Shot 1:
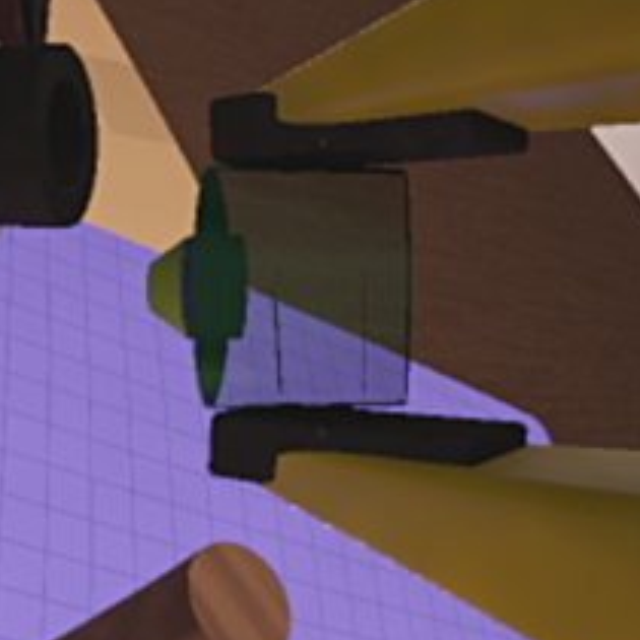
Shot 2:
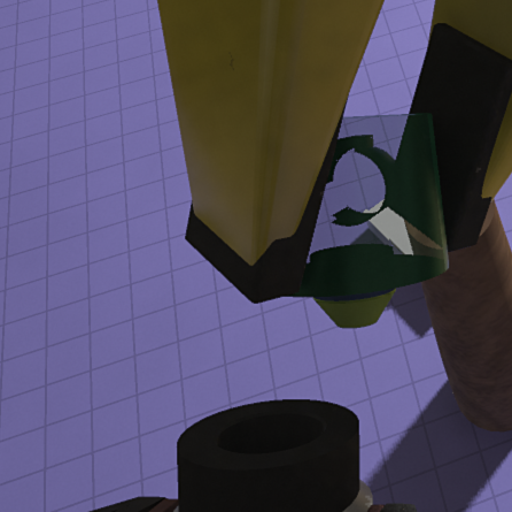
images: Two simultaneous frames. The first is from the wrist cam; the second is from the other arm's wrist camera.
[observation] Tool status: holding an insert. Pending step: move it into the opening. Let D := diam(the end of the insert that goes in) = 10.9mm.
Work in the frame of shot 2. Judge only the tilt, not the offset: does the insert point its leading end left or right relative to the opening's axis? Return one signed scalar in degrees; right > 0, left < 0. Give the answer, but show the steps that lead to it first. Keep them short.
Leading end at [357, 322]
20 mm back along its center line: [345, 175]
If it were straight, that would be at [355, 175]
The difference has a component of 9.9 px left
At about 7.78 px/mm, that's 9.9 / 7.78 = 1.3 mm
Its back end leans asin(1.3 / 20) = 4° that way, so its leading end points right
Answer: 4
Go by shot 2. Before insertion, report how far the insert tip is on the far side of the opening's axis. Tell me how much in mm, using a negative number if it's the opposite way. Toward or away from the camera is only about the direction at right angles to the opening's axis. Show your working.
Shot 2: leading end at [357, 322], opening at [271, 430]
Shot 1: leading end at [151, 287], opening at [68, 135]
Let g be the gap along the axis, d the offset away from shot 2's camera, and s the offset to the right in shot 2
s ≈ 10.5 mm
In shot 2 it looks 12.6 mm out along the axis: 0.93 g + 0.37 d - 0.02 s = 12.6
In shot 1 it looks 16.3 mm across the axis (down is positive): 0.71 d + 0.7 s = 16.3
Solving: g = 8.8 mm, d = 12.6 mm
Answer: 12.6
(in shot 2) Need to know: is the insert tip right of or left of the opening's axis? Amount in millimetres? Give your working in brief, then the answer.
Leading end at [357, 322], opening at [271, 430]
Gap along the axis ≈ 8.8 mm
Pushed straight in, it lands at [358, 386]
Its miss has a component of 87.1 px right
Scale that way ≈ 8.27 px/mm
Offset = 87.1 / 8.27 = 10.5 mm
Answer: Right, 10.5 mm
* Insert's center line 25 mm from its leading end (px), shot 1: [383, 287]
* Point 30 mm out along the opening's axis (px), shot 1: [346, 132]
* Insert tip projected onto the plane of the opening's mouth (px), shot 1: [75, 283]
